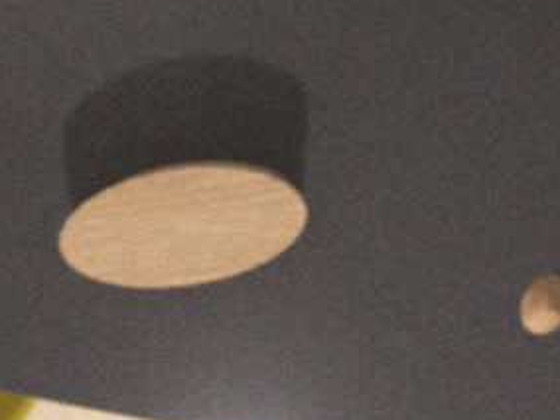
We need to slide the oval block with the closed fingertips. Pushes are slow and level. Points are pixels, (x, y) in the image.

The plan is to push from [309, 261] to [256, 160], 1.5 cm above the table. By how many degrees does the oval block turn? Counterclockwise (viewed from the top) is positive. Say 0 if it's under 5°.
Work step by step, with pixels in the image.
In the image, it goes mostly up.
The center of mass is at [181, 223].
The push's line passes right of the center of mass.
Pushing up, right of the center of mass, turns it counterclockwise.
Answer: 36
